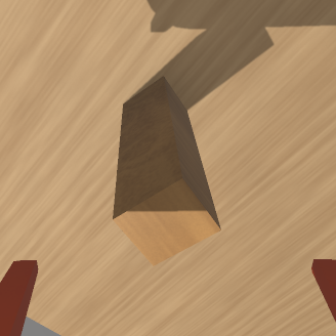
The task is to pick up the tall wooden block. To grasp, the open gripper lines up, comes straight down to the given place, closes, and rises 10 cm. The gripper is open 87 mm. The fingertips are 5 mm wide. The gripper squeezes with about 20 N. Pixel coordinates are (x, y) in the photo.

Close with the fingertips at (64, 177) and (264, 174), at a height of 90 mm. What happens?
It's held firmly, and lifts cleanly.
